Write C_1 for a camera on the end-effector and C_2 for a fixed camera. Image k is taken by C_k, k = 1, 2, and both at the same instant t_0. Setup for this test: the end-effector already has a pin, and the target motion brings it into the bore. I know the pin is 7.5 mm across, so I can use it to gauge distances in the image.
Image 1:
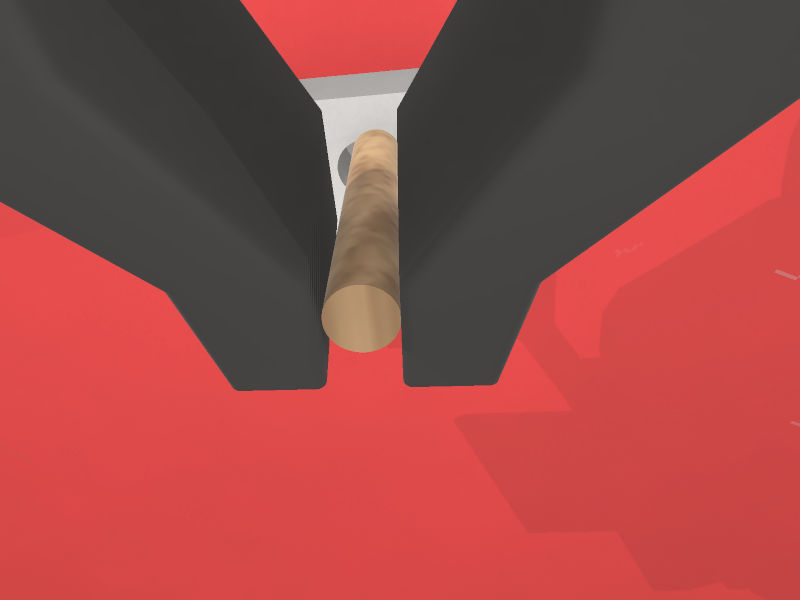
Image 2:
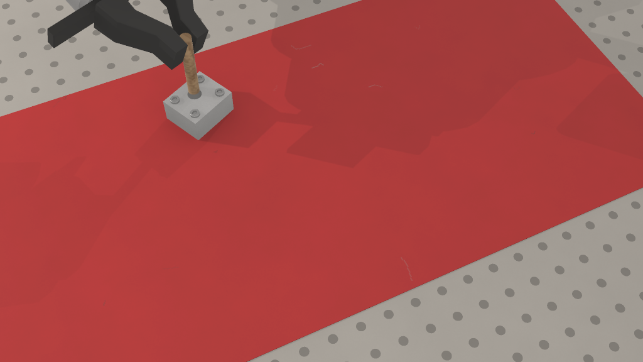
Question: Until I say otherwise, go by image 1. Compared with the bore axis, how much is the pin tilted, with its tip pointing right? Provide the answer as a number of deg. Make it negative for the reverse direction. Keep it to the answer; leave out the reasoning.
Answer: -1
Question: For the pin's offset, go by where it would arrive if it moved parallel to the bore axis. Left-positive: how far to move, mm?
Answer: 1 mm
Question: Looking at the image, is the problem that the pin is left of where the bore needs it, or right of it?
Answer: It's right of it.
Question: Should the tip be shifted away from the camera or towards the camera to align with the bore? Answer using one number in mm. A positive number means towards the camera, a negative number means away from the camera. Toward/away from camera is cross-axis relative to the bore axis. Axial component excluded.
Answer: -3
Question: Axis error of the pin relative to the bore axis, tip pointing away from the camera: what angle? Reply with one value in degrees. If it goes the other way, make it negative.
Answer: 0
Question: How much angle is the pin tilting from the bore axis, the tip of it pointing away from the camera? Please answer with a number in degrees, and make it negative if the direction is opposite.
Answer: 0
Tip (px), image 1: [376, 152]
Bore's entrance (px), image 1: [366, 168]
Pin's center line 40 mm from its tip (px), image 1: [365, 273]
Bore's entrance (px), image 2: [194, 93]
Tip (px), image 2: [193, 90]
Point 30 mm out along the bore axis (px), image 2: [188, 62]
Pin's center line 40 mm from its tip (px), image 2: [186, 47]
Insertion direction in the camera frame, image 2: [-0.03, 0.55, 0.83]
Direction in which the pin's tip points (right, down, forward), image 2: [-0.04, 0.55, 0.83]
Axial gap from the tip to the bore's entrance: 0 mm
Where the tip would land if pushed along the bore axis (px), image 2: [193, 90]
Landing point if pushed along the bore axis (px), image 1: [376, 152]
